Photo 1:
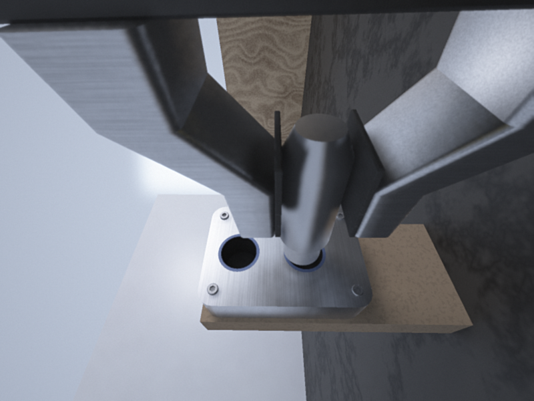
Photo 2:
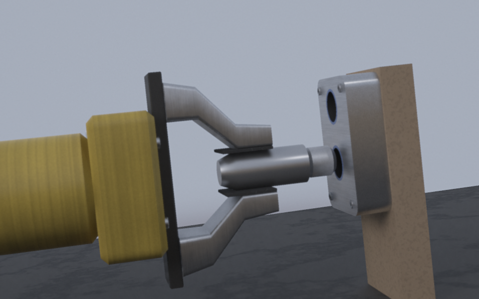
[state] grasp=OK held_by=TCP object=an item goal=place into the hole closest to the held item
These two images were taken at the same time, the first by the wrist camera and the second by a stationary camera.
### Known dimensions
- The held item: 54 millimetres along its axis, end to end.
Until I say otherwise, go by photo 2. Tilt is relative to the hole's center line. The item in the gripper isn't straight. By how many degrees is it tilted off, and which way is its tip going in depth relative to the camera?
2°, tip away from the camera

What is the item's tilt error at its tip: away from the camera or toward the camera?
The tip is off by 2° away from the camera.

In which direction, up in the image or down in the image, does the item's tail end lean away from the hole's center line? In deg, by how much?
Up, 1°

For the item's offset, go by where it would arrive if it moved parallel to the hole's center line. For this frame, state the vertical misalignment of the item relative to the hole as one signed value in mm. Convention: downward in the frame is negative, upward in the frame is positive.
+1.7 mm

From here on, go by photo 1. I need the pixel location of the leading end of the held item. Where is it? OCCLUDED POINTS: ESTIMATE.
[300, 250]

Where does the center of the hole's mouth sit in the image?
[304, 252]

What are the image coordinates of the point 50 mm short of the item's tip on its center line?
[318, 142]

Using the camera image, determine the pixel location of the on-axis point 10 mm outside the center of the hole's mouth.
[307, 239]

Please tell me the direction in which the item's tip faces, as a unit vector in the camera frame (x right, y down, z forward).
[0.03, 0.66, 0.75]

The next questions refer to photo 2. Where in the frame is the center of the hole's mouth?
[337, 163]

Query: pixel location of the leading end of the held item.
[333, 159]

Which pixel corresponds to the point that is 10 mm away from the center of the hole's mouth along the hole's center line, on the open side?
[316, 165]

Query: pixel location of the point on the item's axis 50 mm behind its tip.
[227, 172]

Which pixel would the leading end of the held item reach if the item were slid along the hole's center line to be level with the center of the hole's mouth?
[336, 159]

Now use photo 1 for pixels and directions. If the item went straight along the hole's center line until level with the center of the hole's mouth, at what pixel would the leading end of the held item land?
[300, 253]

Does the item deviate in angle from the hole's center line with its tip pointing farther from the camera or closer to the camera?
Closer

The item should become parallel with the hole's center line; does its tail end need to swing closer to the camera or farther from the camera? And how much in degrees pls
Closer, 2°

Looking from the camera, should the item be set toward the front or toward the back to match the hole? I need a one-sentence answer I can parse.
It should be set toward the back.
